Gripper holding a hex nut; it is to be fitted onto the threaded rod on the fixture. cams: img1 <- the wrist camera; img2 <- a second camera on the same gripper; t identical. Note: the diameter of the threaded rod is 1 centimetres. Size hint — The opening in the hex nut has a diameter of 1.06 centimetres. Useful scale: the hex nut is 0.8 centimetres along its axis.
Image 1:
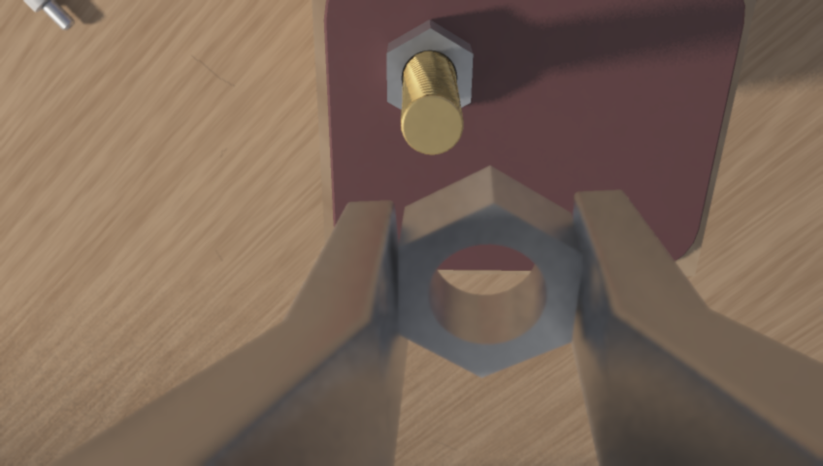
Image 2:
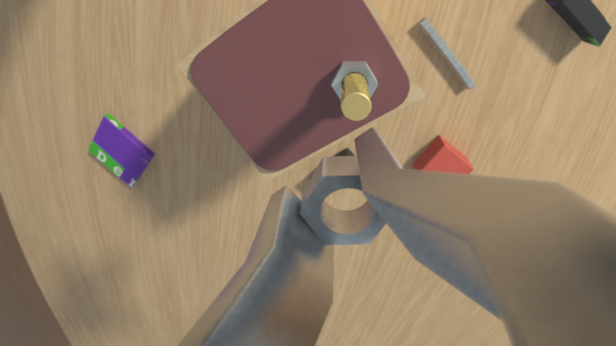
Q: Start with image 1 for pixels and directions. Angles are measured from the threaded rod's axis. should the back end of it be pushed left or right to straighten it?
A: right
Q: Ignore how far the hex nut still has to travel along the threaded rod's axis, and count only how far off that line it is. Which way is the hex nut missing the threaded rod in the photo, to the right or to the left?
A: It's missing it to the right.
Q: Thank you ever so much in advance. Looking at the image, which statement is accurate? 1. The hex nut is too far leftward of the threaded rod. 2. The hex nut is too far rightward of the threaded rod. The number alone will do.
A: 2
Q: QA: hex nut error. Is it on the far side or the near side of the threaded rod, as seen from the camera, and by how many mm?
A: Near side, 1.3 mm
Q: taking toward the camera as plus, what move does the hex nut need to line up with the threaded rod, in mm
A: -1.3 mm
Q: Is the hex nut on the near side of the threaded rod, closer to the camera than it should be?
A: Yes
